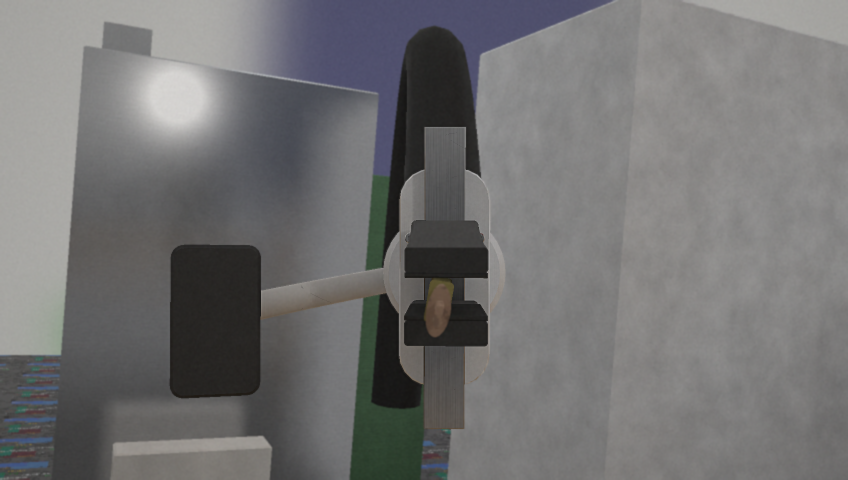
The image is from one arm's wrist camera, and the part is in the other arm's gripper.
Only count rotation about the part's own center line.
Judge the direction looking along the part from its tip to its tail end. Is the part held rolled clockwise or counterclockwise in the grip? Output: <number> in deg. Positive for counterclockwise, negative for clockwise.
-10
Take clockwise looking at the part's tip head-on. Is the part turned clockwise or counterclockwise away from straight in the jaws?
Clockwise
